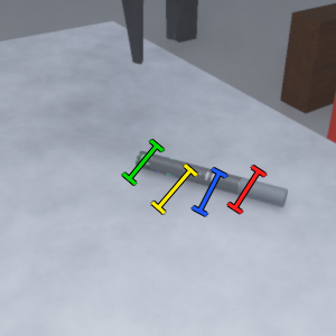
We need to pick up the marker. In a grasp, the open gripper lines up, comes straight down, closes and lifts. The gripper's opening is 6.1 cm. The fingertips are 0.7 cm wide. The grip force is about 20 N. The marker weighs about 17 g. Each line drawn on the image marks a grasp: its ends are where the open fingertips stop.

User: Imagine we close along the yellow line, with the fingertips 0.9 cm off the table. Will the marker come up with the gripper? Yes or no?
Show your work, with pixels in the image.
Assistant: Open fingertips: (158, 207) and (190, 170)
Way in: a finger hits the marker at (193, 165).
Answer: No
